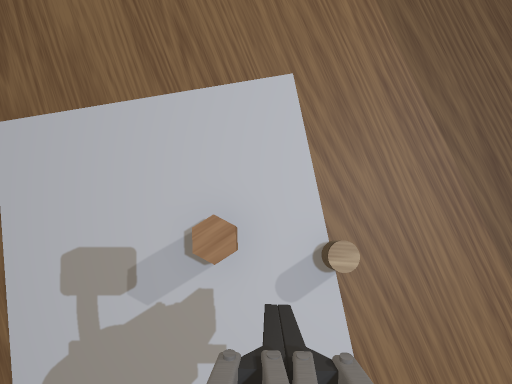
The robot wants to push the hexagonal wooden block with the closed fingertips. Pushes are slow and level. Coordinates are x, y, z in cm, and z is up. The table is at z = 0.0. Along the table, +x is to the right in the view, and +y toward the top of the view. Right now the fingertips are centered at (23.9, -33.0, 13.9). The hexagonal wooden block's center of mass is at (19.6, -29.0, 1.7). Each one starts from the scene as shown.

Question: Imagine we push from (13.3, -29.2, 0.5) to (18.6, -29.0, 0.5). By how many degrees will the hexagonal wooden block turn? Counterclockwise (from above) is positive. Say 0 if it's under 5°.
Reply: 0

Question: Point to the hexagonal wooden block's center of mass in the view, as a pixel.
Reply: (216, 239)

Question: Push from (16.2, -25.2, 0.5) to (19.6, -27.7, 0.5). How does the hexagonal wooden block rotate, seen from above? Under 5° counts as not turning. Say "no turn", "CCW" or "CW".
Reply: CW

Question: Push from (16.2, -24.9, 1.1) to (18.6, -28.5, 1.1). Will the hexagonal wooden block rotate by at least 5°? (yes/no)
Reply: yes

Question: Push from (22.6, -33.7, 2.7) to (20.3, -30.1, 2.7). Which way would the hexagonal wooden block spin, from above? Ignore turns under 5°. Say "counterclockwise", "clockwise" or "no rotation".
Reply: no rotation

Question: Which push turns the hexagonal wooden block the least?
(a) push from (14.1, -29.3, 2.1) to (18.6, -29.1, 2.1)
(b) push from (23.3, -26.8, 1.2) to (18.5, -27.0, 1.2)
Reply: (a)

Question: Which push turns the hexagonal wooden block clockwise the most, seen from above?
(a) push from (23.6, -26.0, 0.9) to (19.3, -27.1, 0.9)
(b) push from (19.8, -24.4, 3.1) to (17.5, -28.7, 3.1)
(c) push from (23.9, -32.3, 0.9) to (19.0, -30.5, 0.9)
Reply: (c)
